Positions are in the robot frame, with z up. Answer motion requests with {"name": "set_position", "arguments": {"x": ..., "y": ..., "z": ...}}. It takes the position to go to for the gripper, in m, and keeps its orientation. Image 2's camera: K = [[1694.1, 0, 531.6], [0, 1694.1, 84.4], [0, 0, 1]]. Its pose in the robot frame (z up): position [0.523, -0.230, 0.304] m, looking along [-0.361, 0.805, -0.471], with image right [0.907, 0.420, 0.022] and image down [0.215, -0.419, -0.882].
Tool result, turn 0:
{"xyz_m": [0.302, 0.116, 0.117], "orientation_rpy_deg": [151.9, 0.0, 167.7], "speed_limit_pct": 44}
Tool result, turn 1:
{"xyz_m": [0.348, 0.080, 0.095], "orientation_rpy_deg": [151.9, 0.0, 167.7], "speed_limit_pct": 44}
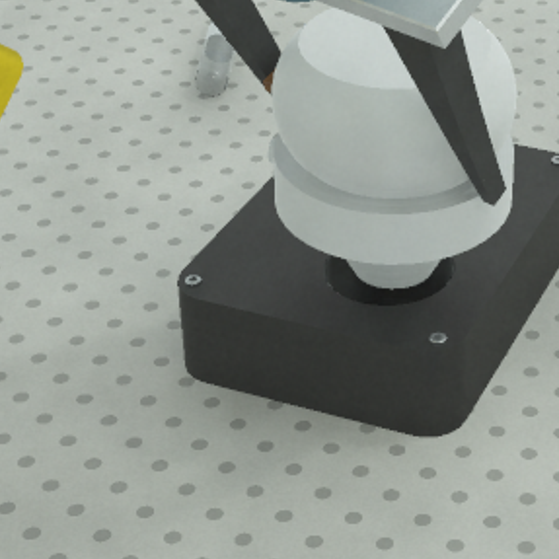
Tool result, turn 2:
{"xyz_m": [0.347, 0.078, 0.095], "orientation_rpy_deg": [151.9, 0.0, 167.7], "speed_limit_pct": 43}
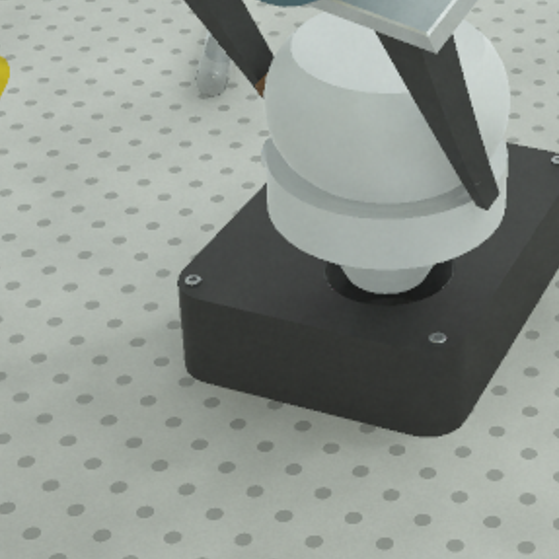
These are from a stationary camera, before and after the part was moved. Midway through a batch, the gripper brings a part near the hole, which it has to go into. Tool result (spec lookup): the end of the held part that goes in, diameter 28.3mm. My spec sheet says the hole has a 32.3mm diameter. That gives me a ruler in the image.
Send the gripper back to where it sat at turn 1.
{"name": "set_position", "arguments": {"x": 0.348, "y": 0.080, "z": 0.095}}
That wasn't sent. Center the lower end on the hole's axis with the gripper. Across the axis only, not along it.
{"name": "set_position", "arguments": {"x": 0.345, "y": 0.083, "z": 0.095}}
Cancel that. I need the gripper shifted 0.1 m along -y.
{"name": "set_position", "arguments": {"x": 0.347, "y": -0.022, "z": 0.095}}
